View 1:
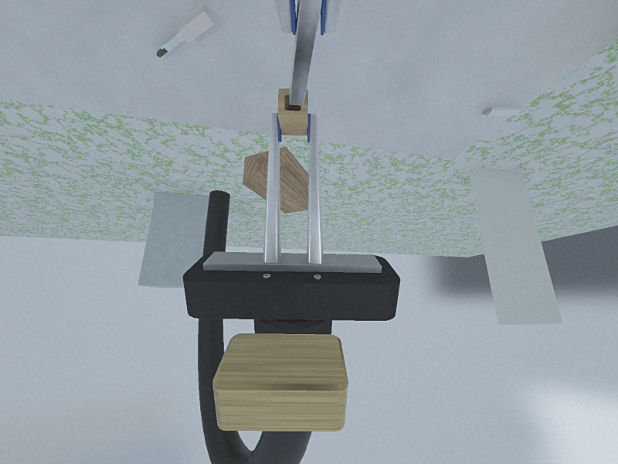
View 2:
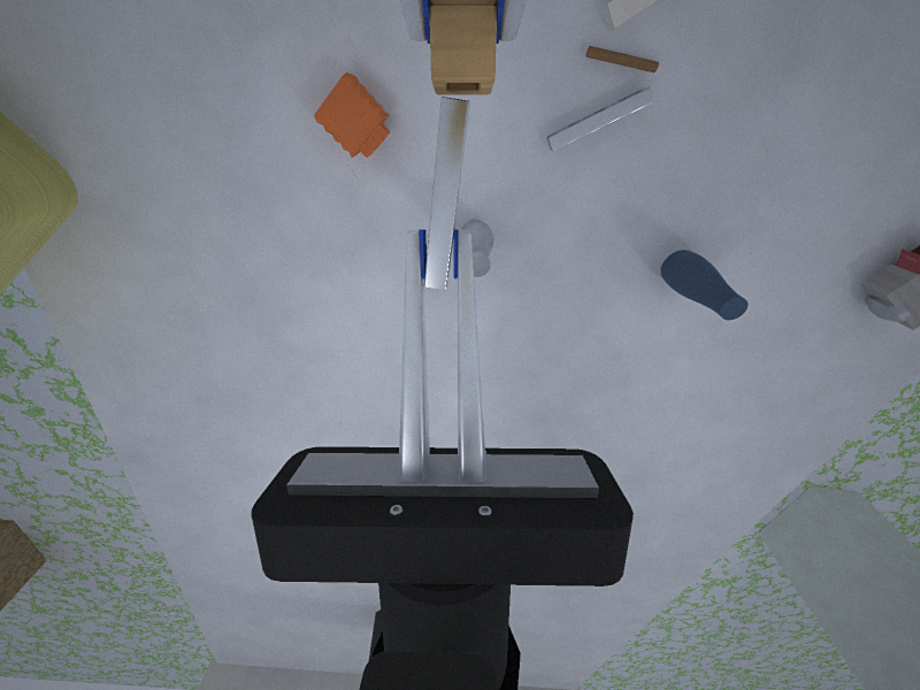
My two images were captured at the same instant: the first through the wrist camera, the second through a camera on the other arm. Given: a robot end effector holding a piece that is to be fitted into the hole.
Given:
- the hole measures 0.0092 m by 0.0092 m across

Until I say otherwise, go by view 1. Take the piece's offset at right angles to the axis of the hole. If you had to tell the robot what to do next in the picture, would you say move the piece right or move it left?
I'd say move it left.

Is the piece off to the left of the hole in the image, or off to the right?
It's off to the right.

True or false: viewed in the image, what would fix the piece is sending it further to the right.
False

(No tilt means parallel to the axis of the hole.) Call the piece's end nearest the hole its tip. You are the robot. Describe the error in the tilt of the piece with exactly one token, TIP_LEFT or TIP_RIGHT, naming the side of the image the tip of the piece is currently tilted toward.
TIP_LEFT

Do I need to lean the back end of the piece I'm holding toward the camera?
Yes.

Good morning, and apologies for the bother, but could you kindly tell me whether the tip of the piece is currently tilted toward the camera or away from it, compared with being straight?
Toward
